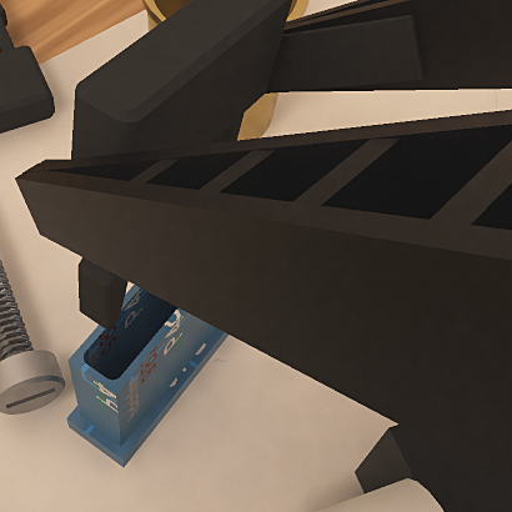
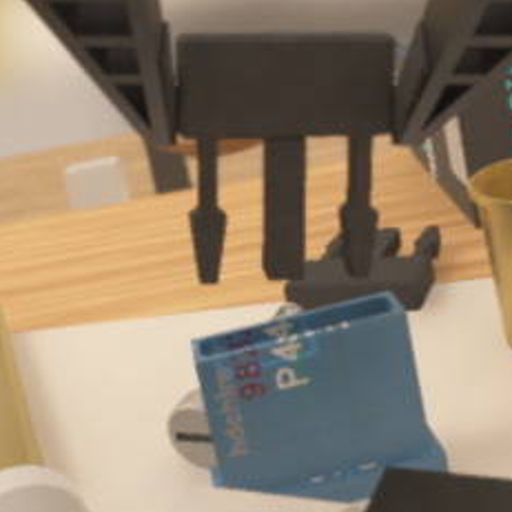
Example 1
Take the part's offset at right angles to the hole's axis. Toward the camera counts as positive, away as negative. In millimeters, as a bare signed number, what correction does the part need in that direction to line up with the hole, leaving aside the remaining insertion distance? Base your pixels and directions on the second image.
2.2
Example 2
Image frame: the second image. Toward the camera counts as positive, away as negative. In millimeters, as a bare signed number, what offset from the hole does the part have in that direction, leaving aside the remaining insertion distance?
-2.2
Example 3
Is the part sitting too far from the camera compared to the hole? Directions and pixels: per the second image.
Yes
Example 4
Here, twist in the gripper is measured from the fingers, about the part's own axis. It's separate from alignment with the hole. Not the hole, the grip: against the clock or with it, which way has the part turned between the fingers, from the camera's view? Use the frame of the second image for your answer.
against
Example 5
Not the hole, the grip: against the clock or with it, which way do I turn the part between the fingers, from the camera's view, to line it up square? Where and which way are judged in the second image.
with
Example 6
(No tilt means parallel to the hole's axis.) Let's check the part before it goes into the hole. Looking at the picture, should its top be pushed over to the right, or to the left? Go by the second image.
Left
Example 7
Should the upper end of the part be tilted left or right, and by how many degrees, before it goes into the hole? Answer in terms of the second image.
Left, 12 degrees
